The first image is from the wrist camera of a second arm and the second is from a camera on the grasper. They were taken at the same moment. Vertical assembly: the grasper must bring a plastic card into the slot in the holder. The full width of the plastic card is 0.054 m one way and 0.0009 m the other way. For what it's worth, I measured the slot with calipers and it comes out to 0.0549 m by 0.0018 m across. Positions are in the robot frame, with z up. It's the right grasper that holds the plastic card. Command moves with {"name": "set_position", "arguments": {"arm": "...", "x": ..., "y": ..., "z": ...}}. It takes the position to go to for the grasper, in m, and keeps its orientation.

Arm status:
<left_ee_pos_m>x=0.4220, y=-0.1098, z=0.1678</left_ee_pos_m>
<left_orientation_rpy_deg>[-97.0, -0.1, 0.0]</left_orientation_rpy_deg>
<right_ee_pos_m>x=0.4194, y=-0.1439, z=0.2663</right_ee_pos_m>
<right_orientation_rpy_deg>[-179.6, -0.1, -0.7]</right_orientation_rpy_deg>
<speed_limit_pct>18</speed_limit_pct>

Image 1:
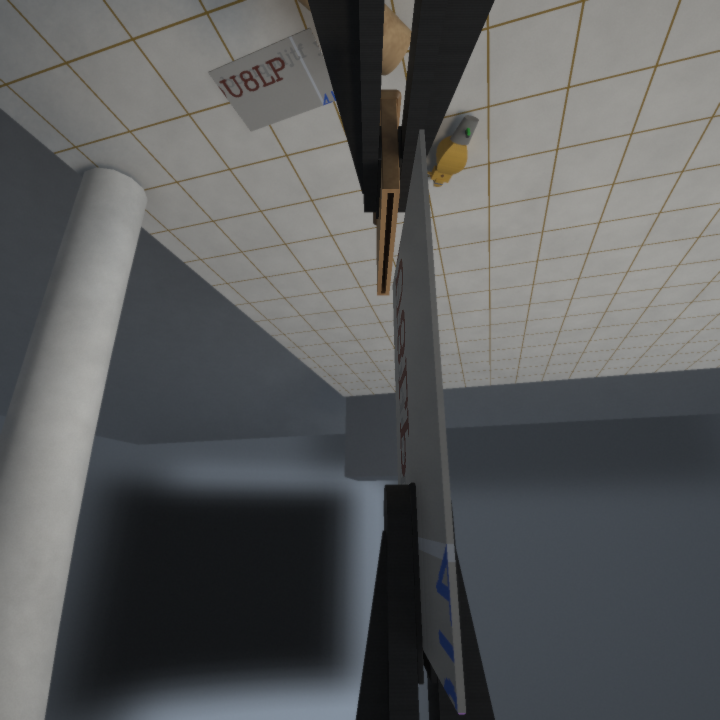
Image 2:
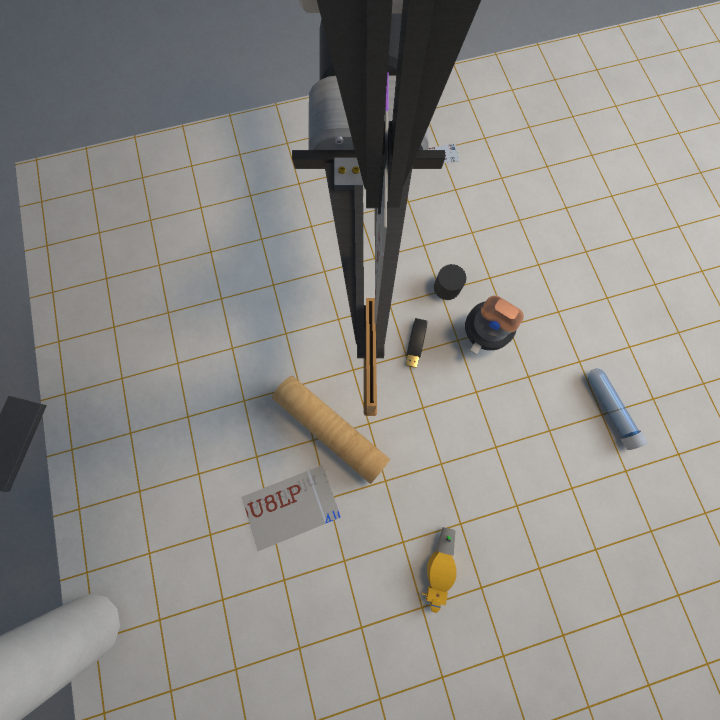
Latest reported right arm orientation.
[-179.6, -0.1, -0.7]
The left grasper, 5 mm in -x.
{"name": "set_position", "arguments": {"arm": "left", "x": 0.4170, "y": -0.1098, "z": 0.1678}}
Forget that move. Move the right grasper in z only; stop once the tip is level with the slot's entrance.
{"name": "set_position", "arguments": {"arm": "right", "x": 0.4194, "y": -0.1439, "z": 0.2483}}
